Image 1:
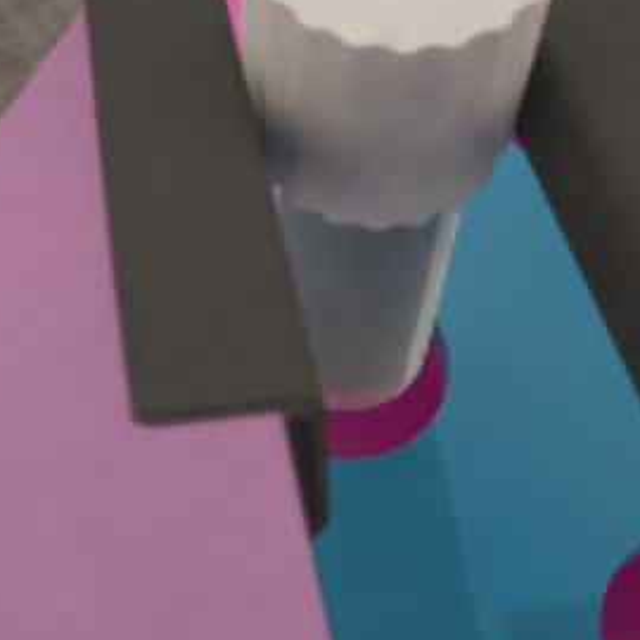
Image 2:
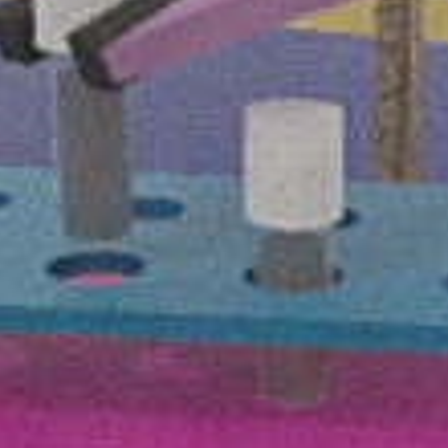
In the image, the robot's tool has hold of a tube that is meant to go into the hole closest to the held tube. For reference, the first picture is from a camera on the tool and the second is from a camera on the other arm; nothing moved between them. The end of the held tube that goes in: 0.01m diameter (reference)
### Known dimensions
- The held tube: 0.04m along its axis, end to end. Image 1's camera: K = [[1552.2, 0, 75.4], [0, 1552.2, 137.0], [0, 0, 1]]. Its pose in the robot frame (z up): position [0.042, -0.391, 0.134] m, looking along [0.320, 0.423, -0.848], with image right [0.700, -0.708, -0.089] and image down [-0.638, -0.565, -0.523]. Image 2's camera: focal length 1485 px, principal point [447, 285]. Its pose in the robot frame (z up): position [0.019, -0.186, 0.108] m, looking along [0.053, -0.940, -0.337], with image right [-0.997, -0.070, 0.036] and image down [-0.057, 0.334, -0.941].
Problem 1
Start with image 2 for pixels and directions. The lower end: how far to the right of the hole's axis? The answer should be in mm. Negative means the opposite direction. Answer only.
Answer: 0
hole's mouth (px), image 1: [342, 359]
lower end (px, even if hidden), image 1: [342, 339]
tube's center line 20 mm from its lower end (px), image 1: [365, 174]
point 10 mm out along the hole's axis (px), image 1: [352, 290]
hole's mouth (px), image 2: [95, 266]
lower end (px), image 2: [97, 239]
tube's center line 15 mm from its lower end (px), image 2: [92, 128]
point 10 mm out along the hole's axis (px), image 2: [92, 194]
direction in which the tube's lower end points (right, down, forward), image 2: [-0.04, 0.94, 0.34]
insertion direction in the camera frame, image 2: [-0.04, 0.94, 0.34]
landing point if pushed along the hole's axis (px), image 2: [98, 266]
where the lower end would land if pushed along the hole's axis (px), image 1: [338, 364]
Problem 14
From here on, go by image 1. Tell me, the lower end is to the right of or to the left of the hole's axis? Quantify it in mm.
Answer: 0 mm
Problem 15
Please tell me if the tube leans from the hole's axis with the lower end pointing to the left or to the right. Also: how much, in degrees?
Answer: 0°
